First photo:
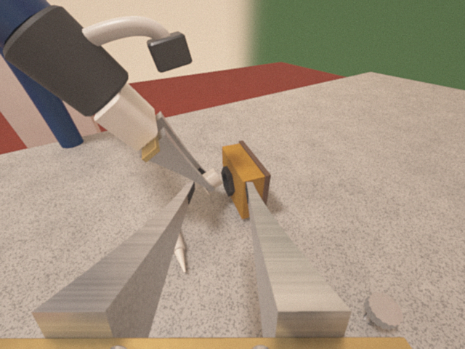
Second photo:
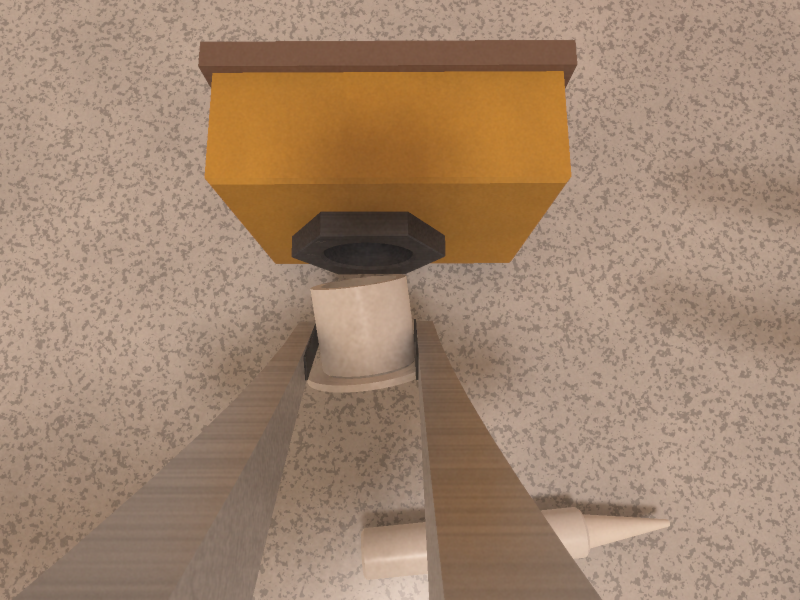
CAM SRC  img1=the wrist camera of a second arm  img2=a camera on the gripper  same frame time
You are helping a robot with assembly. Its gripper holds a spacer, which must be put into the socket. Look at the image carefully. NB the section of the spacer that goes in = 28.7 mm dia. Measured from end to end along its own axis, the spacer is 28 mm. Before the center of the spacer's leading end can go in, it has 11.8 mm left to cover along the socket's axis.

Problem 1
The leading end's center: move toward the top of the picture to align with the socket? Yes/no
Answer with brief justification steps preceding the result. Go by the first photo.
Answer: Leading end at [217, 175], socket at [225, 181]
Gap along the axis ≈ 11.8 mm
Pushed straight in, it lands at [224, 174]
Its miss has a component of 7.6 px toward the top of the picture
Scale that way ≈ 0.62 px/mm
Offset = 7.6 / 0.62 = 12.3 mm
=> no
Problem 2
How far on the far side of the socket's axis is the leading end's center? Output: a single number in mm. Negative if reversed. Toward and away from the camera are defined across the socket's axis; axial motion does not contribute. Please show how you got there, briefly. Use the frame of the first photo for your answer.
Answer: The first photo: leading end at [217, 175], socket at [225, 181]
The second photo: leading end at [358, 281], socket at [368, 257]
Let g be the gap along the axis, d the offset away from the first photo's camera, and s the offset downward in the first photo
s ≈ -12.2 mm
In the first photo it looks 9.7 mm out along the axis: 0.97 g + 0.22 d = 9.7
In the second photo it looks -2.9 mm across the axis (right is positive): -0.71 d + 0.7 s = -2.9
Solving: g = 11.8 mm, d = -7.9 mm
=> -7.9
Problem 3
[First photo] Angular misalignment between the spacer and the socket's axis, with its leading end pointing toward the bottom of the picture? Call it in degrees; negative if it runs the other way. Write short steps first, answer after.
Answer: Leading end at [217, 175]
10 mm back along its center line: [212, 179]
If it were straight, that would be at [211, 177]
The difference has a component of 2.2 px toward the bottom of the picture
At about 0.64 px/mm, that's 2.2 / 0.64 = 3.4 mm
Its back end leans asin(3.4 / 10) = 20° that way, so its leading end points toward the top of the picture
=> -20
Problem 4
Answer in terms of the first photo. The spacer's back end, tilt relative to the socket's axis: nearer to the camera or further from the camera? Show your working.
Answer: If it were straight, the spacer would be seen about 79° from end-on
It's seen about 87° from end-on
Its back end leans 87 - 79 = 8° further from the camera, so its leading end points nearer to the camera
=> further
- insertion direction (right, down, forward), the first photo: [0.94, -0.22, 0.27]
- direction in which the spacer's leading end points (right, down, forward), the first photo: [0.83, -0.54, 0.12]
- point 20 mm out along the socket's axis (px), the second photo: [367, 317]
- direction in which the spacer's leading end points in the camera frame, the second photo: [-0.13, -0.98, -0.14]
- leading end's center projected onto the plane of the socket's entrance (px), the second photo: [359, 243]
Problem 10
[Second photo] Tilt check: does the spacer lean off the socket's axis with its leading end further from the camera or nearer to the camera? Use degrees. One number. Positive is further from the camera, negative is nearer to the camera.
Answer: -20
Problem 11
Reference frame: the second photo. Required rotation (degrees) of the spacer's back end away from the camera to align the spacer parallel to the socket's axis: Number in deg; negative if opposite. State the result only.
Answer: -20
